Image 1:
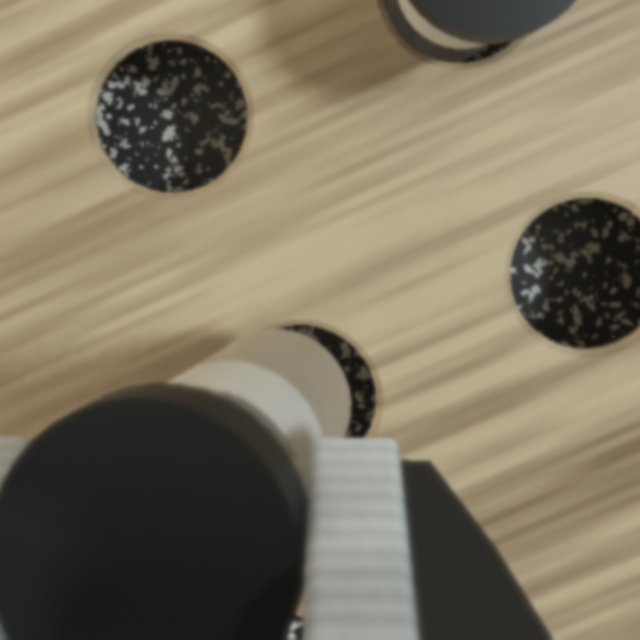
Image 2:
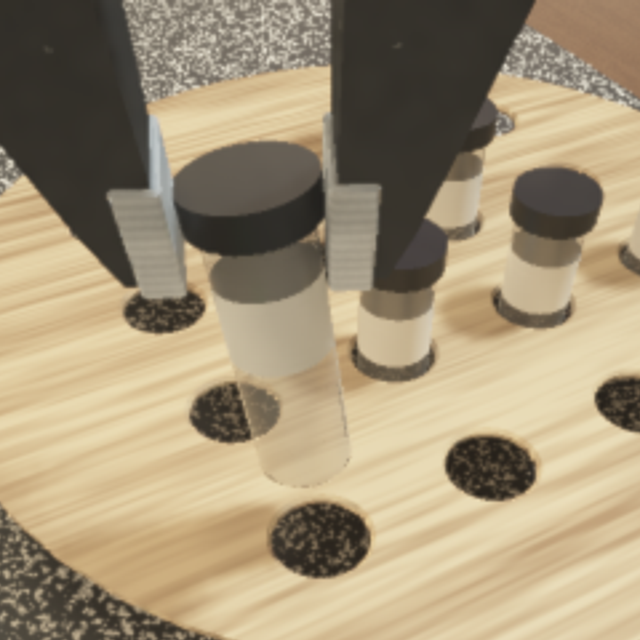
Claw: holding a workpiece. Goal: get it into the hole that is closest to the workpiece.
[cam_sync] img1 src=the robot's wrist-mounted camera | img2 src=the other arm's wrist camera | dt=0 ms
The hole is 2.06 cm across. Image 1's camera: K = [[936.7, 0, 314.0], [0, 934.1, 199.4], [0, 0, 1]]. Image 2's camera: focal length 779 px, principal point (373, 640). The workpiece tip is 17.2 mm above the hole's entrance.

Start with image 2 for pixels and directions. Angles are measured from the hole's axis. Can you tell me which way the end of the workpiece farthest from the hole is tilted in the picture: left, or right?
Left

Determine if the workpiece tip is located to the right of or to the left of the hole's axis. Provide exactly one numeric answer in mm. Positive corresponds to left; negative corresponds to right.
+2.1

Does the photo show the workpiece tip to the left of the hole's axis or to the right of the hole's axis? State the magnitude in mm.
left, 2.1 mm

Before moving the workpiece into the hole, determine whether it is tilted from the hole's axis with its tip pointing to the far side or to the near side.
near side

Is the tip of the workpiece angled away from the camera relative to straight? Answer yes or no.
no

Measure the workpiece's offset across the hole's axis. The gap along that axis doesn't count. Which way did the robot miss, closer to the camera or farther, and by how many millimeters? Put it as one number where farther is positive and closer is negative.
+4.5 mm

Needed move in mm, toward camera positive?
4.5 mm
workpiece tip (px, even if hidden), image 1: (277, 402)
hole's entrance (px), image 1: (300, 401)
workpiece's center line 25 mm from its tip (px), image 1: (229, 457)
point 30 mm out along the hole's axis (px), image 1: (290, 479)
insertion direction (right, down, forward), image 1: [0.02, -0.05, 1.00]
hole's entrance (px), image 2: (321, 535)
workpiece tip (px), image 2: (306, 458)
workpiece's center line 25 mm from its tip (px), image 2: (281, 341)
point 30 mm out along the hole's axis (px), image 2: (316, 423)
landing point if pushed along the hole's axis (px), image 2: (309, 518)
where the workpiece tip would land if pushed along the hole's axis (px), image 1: (285, 368)

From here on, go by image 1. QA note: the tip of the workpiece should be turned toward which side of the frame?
Left

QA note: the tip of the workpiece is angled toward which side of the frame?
Right
